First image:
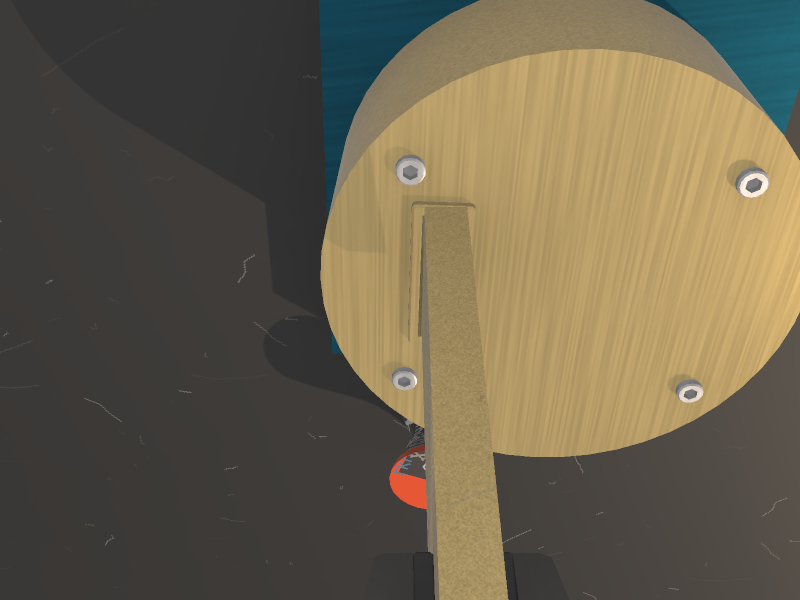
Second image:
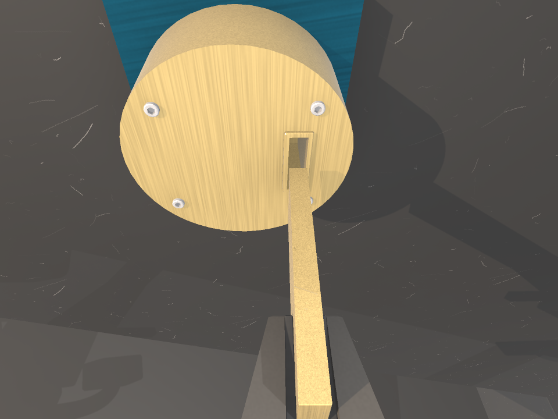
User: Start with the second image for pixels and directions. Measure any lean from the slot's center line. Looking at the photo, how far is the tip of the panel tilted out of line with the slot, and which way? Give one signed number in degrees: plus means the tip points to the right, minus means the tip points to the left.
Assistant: 2°
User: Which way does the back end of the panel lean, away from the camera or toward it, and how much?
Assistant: Toward the camera, 6 degrees.
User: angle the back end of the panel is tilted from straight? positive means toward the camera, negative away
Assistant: +6°
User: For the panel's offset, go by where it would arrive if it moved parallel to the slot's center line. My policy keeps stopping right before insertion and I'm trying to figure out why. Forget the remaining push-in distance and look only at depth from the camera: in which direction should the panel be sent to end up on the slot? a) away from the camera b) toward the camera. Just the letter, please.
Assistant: b
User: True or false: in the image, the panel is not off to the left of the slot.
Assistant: False
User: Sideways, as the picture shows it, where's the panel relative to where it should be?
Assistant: Too far left
